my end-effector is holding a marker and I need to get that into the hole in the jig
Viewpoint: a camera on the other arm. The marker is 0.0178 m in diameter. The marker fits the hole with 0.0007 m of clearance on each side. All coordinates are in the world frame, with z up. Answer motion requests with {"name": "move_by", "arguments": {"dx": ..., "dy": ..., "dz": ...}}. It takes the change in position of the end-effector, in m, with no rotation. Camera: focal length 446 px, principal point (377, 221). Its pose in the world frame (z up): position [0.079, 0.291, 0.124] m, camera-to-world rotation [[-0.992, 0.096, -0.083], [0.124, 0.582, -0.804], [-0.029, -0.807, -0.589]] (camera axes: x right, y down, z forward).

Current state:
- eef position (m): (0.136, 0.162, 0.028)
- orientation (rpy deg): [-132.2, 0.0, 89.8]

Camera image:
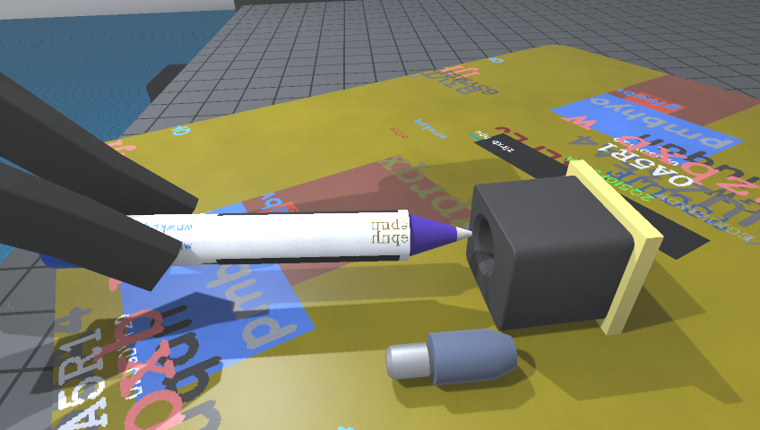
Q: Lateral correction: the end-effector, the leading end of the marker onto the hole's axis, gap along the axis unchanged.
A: {"name": "move_by", "arguments": {"dx": 0.000, "dy": 0.002, "dz": -0.004}}
